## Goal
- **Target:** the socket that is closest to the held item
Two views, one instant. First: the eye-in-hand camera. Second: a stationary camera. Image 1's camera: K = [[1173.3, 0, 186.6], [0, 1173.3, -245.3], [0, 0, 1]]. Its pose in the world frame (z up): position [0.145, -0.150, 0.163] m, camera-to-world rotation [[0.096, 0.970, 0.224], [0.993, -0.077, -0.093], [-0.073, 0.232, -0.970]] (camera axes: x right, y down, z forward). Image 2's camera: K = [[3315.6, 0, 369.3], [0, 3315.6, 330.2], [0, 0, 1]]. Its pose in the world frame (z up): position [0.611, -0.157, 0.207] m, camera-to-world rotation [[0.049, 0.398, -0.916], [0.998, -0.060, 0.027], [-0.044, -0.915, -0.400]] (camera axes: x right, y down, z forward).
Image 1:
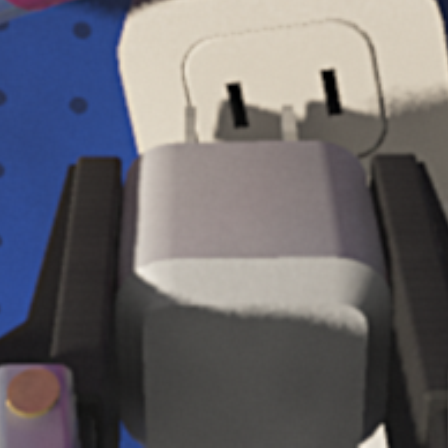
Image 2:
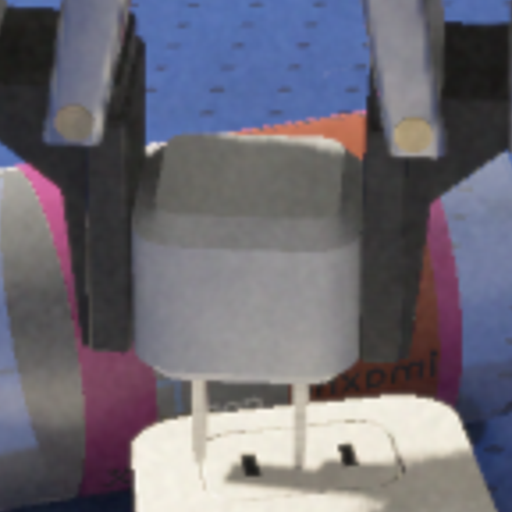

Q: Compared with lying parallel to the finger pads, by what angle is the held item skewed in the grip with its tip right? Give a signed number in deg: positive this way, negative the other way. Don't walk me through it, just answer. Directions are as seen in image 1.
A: 0

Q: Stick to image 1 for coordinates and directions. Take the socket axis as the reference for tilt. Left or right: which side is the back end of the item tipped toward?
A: Right

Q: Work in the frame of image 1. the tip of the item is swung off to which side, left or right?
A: left

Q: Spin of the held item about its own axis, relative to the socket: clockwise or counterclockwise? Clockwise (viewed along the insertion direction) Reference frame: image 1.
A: clockwise

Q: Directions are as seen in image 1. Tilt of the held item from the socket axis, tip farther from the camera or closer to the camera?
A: closer

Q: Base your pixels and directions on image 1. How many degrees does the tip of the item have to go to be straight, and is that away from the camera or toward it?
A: 7°, away from the camera

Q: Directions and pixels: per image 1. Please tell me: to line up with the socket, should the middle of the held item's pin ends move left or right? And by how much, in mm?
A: 6.0 mm right

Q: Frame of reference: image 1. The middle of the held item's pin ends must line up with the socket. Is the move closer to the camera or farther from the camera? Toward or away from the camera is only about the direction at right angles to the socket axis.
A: closer
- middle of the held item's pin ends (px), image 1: (238, 123)
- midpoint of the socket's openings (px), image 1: (284, 98)
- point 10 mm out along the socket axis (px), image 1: (284, 140)
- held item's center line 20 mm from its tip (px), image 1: (245, 234)
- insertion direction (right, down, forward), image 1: [0.07, -0.23, 0.97]
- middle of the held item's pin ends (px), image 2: (250, 453)
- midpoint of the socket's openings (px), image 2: (299, 459)
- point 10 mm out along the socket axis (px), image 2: (295, 389)
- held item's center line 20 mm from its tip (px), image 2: (250, 319)
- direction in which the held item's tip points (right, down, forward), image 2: [-0.02, 0.86, 0.52]
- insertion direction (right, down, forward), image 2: [0.04, 0.92, 0.40]
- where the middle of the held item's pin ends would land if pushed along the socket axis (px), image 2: (251, 469)
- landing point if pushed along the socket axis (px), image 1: (239, 114)

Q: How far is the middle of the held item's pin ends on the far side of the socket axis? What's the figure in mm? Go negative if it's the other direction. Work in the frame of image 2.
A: -1.9

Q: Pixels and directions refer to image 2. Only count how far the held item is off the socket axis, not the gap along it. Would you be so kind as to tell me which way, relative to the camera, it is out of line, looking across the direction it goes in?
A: Toward the camera
